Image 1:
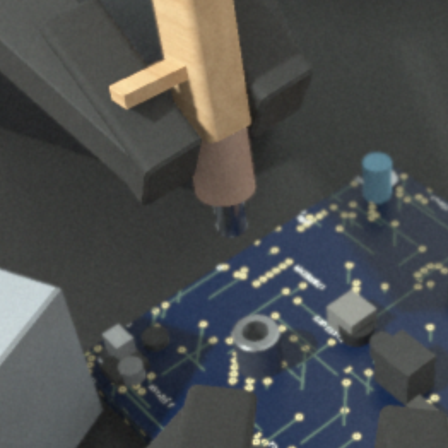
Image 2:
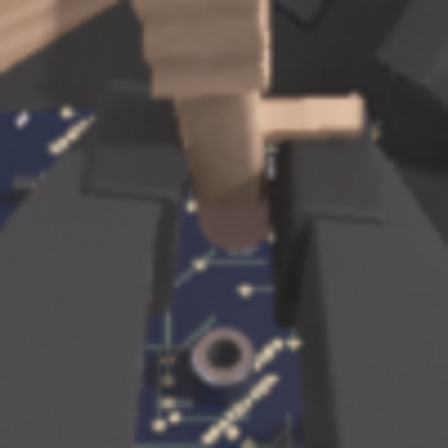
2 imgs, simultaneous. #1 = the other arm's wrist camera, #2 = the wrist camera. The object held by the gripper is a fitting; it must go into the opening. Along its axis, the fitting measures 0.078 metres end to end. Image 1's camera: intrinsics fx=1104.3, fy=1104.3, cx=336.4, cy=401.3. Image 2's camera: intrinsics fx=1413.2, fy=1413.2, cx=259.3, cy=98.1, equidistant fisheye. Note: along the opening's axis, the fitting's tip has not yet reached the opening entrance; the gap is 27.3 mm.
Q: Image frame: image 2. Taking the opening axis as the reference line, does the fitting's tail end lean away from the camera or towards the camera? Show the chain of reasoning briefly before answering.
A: If it were straight, the fitting would be seen about 30° from end-on
It's seen about 24° from end-on
Its tail end leans 30 - 24 = 6° towards the camera, so its tip points away from the camera
So: towards
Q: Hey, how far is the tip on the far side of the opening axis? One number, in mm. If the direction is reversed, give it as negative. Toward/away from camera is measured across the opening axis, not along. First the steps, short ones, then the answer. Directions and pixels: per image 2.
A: Image 2: tip at (240, 239), opening at (223, 354)
Image 1: tip at (232, 228), opening at (255, 331)
Let g be the gap along the axis, d the offset away from image 2's camera, and s the offset to the right in image 2
s ≈ 2.7 mm
In image 2 it looks 13.3 mm out along the axis: 0.43 g + 0.9 d - 0.02 s = 13.3
In image 1 it looks 15.8 mm out along the axis: 0.66 g - 0.62 d - 0.42 s = 15.8
Solving: g = 27.3 mm, d = 1.8 mm
So: 1.8
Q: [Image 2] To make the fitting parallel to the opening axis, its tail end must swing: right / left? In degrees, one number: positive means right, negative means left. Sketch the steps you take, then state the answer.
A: Tip at (240, 239)
30 mm back along its center line: (221, 115)
If it were straight, that would be at (236, 88)
The difference has a component of 15.6 px left
At about 10.11 px/mm, that's 15.6 / 10.11 = 1.5 mm
Its tail end leans asin(1.5 / 30) = 3° that way, so its tip points right
So: 3
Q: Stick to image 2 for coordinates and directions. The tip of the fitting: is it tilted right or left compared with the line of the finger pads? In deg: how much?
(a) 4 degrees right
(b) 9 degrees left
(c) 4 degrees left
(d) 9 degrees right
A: d
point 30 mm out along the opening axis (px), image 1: (236, 200)
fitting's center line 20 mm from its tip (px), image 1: (212, 112)
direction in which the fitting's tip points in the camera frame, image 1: [0.07, 0.69, 0.72]
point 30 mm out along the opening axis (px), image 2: (217, 242)
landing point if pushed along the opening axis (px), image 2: (243, 341)
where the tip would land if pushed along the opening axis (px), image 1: (250, 345)
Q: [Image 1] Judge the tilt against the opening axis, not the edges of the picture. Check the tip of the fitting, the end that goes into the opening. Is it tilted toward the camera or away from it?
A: Toward the camera
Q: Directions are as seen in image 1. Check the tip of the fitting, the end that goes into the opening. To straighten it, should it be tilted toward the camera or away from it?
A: Away from it
